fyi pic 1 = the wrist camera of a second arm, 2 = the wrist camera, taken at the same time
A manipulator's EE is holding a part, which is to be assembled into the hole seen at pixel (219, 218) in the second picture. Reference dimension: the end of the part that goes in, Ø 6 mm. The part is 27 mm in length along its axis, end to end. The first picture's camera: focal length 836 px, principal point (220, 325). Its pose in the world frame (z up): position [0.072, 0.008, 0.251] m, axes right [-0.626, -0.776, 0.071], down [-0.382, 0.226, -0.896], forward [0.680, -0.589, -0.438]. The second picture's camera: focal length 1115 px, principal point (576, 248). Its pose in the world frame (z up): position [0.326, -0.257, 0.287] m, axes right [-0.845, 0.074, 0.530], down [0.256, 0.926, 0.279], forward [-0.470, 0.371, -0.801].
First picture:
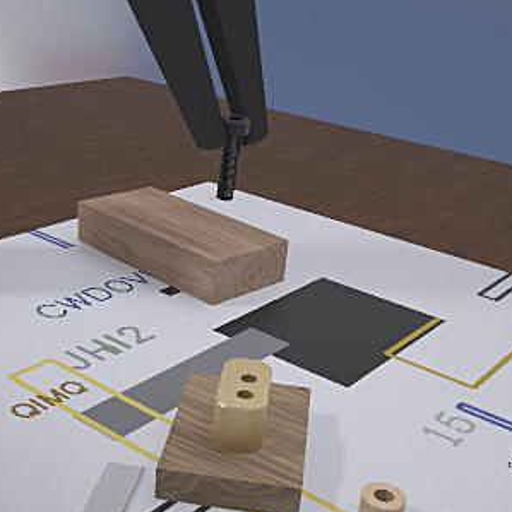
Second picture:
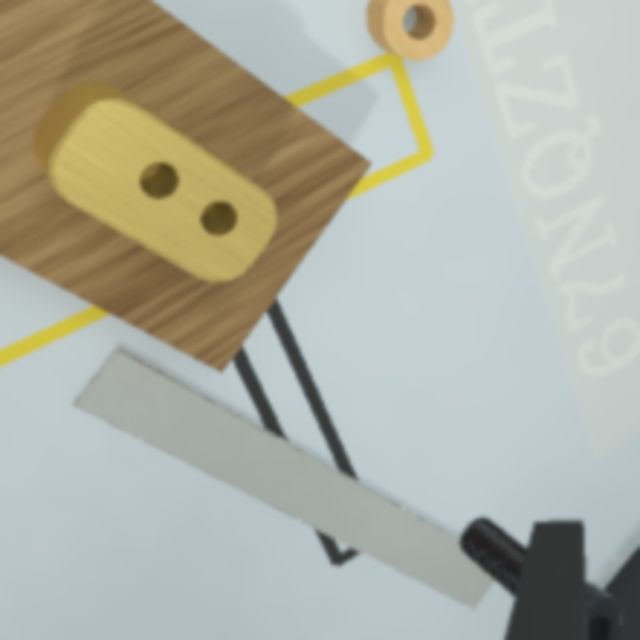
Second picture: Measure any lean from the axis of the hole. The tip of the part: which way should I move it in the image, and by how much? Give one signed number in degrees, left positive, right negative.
-5°

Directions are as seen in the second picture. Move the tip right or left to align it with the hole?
Left

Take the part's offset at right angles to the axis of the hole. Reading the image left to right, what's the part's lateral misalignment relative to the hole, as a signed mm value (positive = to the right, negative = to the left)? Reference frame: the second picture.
+9.0 mm

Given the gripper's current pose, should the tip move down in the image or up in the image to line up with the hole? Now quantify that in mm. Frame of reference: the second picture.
Up, 23.8 mm

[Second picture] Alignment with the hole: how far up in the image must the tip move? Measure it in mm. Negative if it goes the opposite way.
23.8

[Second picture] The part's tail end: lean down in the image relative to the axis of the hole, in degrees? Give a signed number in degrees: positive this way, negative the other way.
-1

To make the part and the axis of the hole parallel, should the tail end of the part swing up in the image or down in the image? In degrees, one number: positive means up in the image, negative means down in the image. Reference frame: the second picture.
-1
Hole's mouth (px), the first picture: (245, 394)
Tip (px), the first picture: (224, 198)
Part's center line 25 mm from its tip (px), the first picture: (235, 123)
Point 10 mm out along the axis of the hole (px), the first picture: (247, 372)
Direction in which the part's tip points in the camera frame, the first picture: [-0.13, 0.87, 0.48]
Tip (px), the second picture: (476, 535)
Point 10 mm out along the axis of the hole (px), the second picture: (234, 232)
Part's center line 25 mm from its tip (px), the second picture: (586, 627)
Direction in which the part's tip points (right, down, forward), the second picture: [-0.60, -0.24, 0.76]
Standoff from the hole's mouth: 87.0 mm
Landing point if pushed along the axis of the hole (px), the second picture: (277, 324)
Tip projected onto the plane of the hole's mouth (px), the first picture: (207, 420)

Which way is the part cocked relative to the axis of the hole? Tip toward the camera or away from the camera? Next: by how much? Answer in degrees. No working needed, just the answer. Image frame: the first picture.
Away, 3 deg

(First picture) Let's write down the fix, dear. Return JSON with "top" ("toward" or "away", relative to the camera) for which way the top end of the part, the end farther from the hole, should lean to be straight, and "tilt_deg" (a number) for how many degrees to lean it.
{"top": "away", "tilt_deg": 3}
